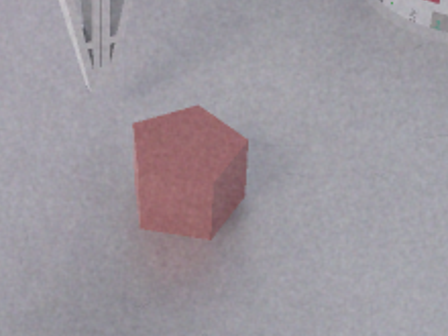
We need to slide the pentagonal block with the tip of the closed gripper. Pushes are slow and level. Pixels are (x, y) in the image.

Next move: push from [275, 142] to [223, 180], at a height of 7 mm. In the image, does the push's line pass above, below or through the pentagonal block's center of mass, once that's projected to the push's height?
Below it

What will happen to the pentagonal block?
It slides, and turns clockwise by about 20° (seen from above).
